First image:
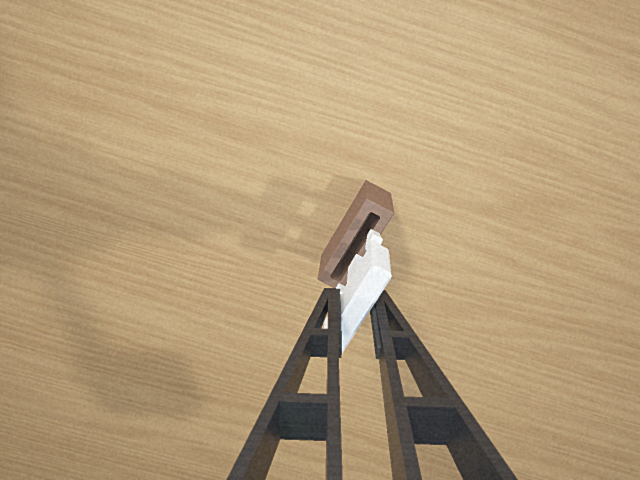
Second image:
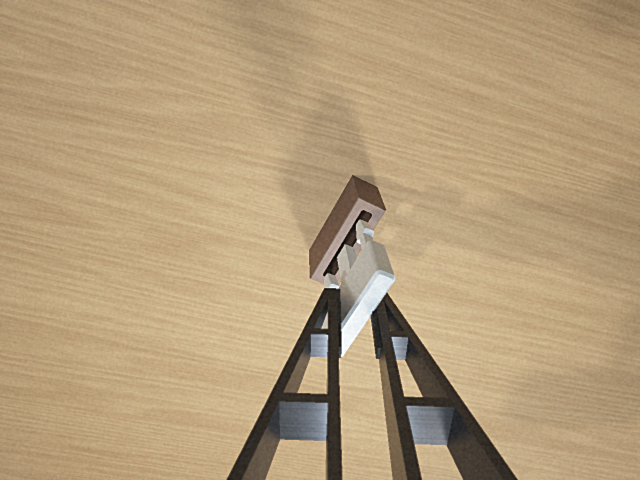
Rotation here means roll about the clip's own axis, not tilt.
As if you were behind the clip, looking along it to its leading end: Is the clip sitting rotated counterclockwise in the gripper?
no

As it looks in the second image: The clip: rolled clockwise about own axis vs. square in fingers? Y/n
yes

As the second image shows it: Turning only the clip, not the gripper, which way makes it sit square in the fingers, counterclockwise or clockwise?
counterclockwise

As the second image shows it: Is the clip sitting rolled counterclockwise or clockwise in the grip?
clockwise
